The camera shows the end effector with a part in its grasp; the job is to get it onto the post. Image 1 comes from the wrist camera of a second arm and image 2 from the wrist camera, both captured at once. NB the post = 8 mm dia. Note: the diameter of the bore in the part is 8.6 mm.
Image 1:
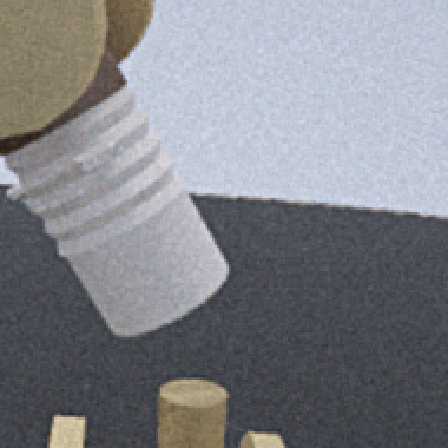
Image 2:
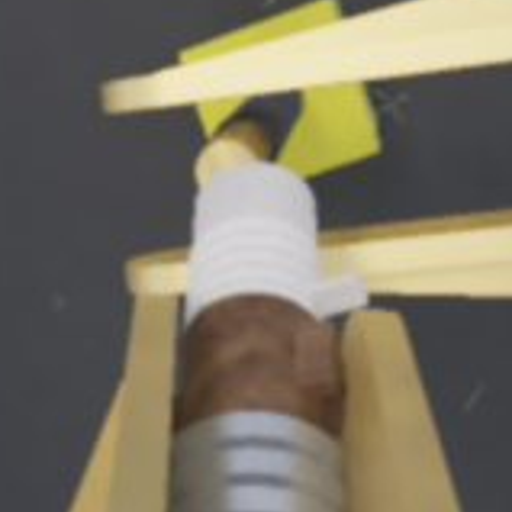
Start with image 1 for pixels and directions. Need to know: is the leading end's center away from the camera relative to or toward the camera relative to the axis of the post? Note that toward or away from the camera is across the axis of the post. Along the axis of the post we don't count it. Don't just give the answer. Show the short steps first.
Leading end at [170, 300], post at [193, 392]
Gap along the axis ≈ 12.9 mm
Pushed straight on, it lands at [166, 407]
Its miss has a component of 16.0 px toward the camera
Scale that way ≈ 3.5 px/mm
Offset = 16.0 / 3.5 = 4.6 mm
Answer: toward
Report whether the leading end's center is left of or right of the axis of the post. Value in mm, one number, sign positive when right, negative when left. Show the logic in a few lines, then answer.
Leading end at [170, 300], post at [193, 392]
Gap along the axis ≈ 12.9 mm
Pushed straight on, it lands at [166, 407]
Its miss has a component of 26.1 px left
Scale that way ≈ 8.6 px/mm
Offset = 26.1 / 8.6 = 3.0 mm
Answer: -3.0
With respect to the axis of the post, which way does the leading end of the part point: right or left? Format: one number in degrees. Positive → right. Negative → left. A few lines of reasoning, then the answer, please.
Leading end at [170, 300]
20 mm back along its center line: [77, 142]
If it were straight, that would be at [176, 117]
The difference has a component of 98.3 px left
At about 9.73 px/mm, that's 98.3 / 9.73 = 10.1 mm
Its rear end leans asin(10.1 / 20) = 30° that way, so its leading end points right
Answer: 30
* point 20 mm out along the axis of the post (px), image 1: [201, 228]
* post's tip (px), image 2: [227, 171]
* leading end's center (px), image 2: [255, 208]
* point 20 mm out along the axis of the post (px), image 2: [209, 194]
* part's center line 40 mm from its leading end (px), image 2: [252, 463]
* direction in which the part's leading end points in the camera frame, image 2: [0.04, -0.72, 0.69]
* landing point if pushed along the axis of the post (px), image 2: [262, 192]
